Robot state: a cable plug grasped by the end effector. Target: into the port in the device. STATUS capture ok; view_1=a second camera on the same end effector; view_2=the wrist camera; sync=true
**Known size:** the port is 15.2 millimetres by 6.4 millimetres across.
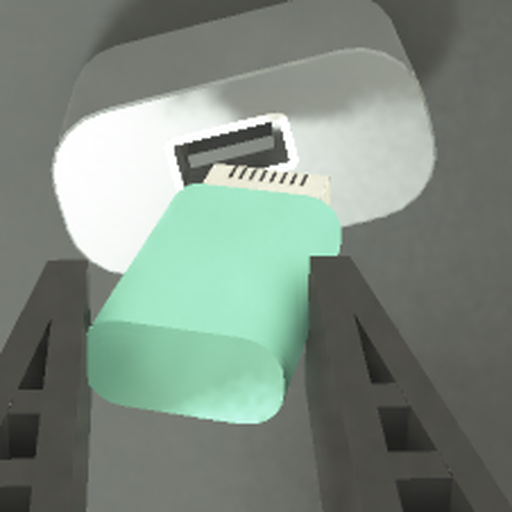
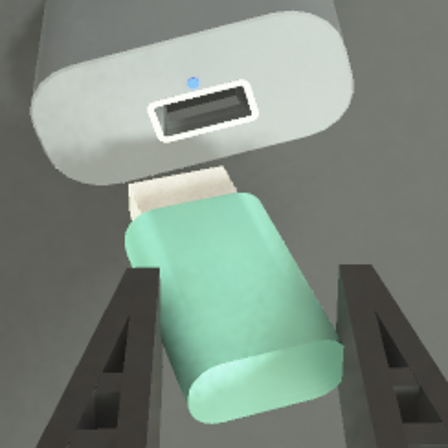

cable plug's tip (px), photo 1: (271, 191)
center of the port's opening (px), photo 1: (231, 153)
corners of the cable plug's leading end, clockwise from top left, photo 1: (214, 162), (331, 175), (330, 220), (214, 206)
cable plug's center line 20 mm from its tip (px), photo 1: (233, 266)
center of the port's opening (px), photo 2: (203, 111)
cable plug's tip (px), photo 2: (176, 190)
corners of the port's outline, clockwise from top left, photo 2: (153, 107), (243, 84), (252, 115), (164, 137)
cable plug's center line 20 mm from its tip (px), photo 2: (216, 271)
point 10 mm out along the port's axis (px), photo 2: (205, 148)
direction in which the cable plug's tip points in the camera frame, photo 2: [-0.32, -0.47, 0.82]
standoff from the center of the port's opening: 17.8 mm
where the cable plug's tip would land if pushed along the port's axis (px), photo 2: (174, 121)
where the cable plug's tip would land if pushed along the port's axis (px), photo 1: (266, 141)

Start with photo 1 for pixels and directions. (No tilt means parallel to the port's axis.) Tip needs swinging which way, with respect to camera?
Away from the camera.

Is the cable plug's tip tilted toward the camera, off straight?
Yes.

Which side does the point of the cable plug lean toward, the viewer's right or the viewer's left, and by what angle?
The viewer's right, 15°

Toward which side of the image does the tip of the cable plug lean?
Right

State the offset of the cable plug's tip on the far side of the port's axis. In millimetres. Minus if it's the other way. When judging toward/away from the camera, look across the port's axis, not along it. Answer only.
-1.5

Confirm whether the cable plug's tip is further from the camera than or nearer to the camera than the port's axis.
nearer

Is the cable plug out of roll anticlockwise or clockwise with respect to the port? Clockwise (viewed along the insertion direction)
clockwise

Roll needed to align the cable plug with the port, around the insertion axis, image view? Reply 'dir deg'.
ccw 15
